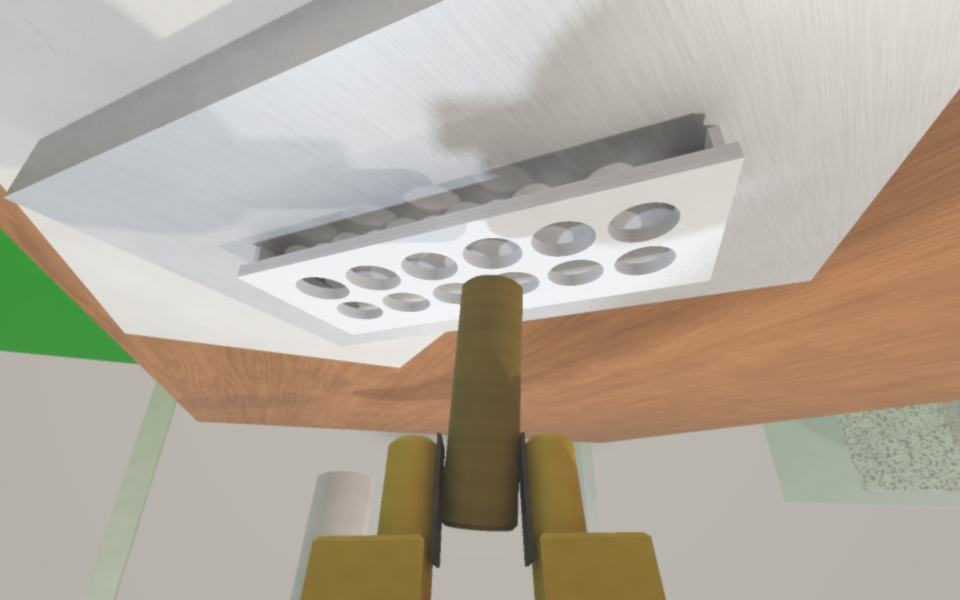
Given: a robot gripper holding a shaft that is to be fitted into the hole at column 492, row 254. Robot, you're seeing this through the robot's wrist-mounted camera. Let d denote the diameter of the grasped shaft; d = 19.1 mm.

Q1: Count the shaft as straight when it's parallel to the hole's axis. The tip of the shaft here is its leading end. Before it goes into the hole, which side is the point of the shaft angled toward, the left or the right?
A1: It's angled toward the right.
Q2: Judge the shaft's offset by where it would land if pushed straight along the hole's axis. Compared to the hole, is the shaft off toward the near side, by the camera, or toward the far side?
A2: Toward the near side, 19 mm.
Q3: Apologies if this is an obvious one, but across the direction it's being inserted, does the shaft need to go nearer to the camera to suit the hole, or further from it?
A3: further
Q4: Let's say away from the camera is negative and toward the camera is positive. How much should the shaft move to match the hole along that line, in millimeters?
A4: -19 mm
